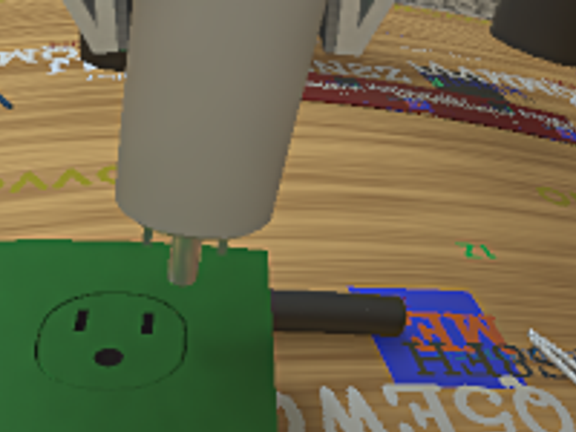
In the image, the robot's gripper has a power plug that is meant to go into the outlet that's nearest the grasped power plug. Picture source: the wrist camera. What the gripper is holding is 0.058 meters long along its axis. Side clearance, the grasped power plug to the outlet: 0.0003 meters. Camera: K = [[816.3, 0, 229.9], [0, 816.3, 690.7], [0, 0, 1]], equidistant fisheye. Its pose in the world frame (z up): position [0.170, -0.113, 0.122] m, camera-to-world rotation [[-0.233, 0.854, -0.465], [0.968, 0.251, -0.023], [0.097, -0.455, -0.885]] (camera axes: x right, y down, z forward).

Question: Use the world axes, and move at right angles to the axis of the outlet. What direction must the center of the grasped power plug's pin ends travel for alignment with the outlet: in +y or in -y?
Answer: -y
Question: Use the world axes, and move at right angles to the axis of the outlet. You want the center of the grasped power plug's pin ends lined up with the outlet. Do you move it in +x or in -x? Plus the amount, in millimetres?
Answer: +x, 1 mm
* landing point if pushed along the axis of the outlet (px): [176, 346]
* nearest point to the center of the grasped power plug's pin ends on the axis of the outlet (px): [111, 250]
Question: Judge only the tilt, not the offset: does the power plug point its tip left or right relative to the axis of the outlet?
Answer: left
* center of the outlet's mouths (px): [111, 337]
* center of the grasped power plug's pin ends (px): [182, 258]
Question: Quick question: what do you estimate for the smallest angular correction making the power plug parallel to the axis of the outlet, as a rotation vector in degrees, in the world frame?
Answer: [4, -3, 0]
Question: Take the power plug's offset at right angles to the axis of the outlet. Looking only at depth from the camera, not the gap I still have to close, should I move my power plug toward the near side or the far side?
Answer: Toward the far side.
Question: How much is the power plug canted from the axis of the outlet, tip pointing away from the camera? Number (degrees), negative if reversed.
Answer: 4
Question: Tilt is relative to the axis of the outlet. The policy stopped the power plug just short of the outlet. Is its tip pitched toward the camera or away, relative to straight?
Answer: Its tip is pitched away from the camera.
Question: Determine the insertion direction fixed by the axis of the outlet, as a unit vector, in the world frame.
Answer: [0.00, 0.00, -1.00]
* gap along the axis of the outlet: 20 mm
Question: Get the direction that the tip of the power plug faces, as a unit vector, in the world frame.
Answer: [-0.05, -0.08, -1.00]
